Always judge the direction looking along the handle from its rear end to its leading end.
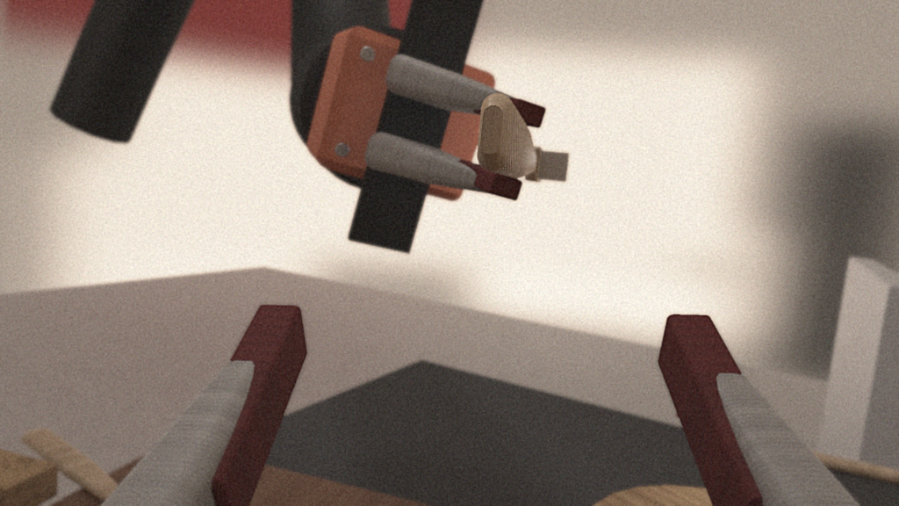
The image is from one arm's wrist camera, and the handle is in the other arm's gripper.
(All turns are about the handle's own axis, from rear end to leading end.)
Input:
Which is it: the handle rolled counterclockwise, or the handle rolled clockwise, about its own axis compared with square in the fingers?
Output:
clockwise
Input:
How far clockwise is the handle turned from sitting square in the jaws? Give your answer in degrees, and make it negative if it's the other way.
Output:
12
